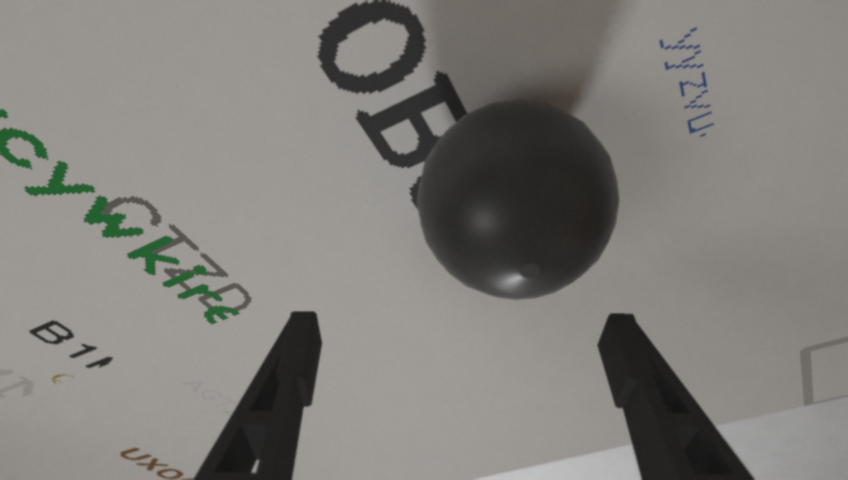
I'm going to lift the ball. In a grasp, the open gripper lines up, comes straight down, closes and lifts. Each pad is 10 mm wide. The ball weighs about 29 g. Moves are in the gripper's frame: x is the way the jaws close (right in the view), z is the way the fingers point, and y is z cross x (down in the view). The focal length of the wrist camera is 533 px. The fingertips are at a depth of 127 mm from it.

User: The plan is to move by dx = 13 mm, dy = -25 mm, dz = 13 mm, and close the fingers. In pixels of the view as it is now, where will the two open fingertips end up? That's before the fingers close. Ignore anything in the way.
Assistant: (375, 209) and (673, 212)

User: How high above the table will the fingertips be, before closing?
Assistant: 27 mm

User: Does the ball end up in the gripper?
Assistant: Yes.

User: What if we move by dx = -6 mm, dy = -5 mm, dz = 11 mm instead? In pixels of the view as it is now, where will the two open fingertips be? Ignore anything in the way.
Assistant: (300, 280) and (572, 282)

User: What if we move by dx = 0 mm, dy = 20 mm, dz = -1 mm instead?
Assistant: (328, 377) and (584, 378)
